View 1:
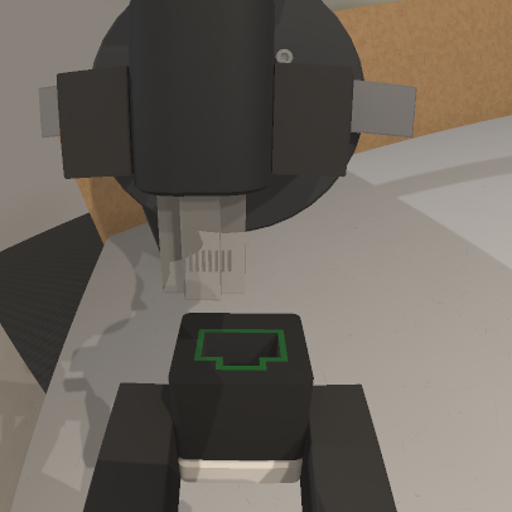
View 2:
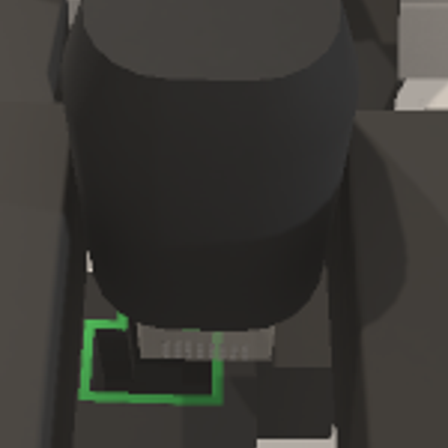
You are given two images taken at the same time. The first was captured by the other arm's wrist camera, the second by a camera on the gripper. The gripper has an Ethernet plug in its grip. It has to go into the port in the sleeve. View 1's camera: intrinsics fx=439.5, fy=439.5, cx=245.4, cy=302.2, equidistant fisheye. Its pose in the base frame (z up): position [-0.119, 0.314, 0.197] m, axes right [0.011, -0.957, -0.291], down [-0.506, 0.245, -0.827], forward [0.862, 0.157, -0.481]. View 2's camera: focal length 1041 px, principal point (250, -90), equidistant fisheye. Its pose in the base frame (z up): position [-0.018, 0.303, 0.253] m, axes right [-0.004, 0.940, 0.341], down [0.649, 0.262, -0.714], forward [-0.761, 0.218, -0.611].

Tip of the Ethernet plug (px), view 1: (205, 283)
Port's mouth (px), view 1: (241, 344)
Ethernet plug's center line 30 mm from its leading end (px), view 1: (201, 73)
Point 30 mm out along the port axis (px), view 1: (242, 150)
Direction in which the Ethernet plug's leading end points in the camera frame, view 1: [-0.01, 0.88, 0.47]
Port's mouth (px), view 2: (151, 362)
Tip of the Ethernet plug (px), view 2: (205, 328)
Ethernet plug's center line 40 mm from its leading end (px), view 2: (210, 56)
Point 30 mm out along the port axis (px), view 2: (137, 214)
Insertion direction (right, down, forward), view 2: [-0.04, 0.73, 0.68]
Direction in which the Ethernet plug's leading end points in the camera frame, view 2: [-0.04, 0.73, 0.68]
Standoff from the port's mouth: 10.3 mm
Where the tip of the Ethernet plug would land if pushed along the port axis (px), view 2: (205, 368)
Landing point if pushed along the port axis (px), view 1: (207, 342)

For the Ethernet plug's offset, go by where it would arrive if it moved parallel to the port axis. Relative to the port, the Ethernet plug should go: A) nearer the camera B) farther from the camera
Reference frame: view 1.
A

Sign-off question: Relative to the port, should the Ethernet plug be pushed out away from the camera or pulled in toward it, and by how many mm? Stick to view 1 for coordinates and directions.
In toward the camera, 0.8 mm
